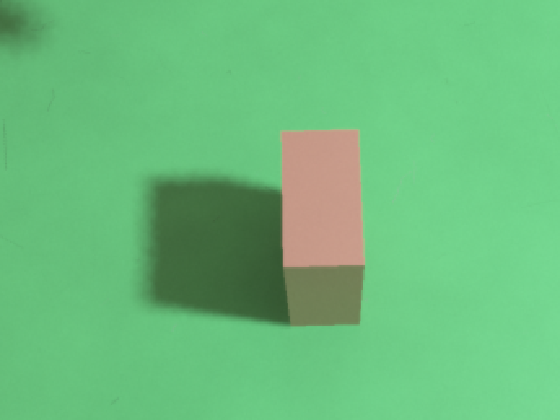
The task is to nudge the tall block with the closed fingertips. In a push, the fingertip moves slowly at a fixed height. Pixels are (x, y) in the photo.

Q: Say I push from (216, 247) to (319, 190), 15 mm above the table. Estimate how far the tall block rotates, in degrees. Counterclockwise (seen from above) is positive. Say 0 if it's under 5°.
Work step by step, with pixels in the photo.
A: In the photo, it goes mostly right.
The center of mass is at (322, 233). Projected to the push's height, it's at (323, 252).
The push's line passes above the center of mass.
Pushing right, above the center of mass, turns it clockwise.
Answer: -33
